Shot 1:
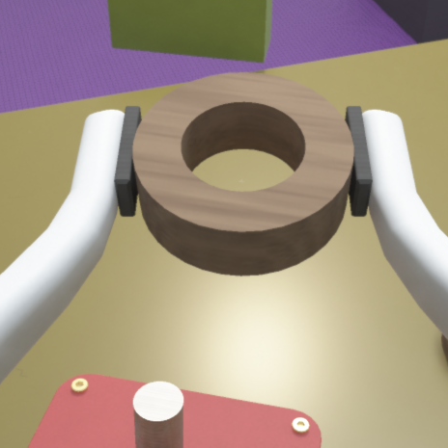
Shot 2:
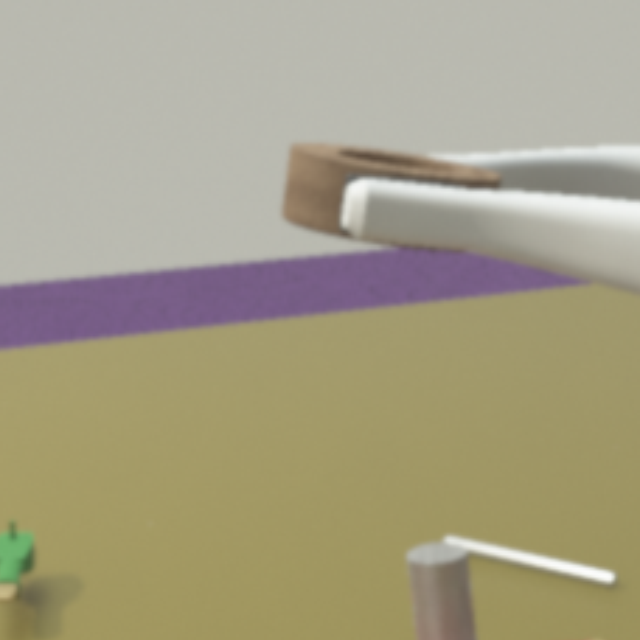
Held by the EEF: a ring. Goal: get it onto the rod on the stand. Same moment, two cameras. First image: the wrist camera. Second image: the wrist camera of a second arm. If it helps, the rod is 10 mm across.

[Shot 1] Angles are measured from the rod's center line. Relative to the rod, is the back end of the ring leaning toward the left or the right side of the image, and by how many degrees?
Toward the left side, 3 degrees
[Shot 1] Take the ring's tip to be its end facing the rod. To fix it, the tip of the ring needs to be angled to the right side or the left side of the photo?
It needs to be angled to the left side.
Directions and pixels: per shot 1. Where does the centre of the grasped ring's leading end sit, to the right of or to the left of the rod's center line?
Right
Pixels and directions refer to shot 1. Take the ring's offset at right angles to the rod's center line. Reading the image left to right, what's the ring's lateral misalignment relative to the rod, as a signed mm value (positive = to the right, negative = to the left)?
+15.0 mm
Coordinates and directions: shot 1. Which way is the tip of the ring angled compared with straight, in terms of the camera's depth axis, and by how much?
Away from the camera, 15°
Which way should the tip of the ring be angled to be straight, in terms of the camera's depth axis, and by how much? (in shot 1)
Toward the camera, 15°
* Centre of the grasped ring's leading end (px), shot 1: (243, 191)
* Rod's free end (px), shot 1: (158, 400)
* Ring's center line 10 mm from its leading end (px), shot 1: (243, 149)
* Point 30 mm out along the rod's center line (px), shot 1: (155, 286)
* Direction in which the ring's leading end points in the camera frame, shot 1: [0.00, 0.68, 0.73]
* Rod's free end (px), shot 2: (437, 552)
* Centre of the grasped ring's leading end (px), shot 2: (385, 230)
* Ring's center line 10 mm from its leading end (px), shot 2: (394, 168)
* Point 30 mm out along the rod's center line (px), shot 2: (417, 375)
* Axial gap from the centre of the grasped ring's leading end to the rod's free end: 51.2 mm
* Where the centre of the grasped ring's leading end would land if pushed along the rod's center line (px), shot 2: (418, 526)
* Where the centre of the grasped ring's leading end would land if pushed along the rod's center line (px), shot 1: (233, 401)
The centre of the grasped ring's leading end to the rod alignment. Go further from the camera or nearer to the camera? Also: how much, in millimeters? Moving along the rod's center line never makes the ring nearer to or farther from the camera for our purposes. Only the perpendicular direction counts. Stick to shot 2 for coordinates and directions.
14.8 mm nearer
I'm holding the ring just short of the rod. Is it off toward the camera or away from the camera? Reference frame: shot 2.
It's off away from the camera.
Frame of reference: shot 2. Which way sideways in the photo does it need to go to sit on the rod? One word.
right
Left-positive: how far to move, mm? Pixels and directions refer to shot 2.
-2.6 mm
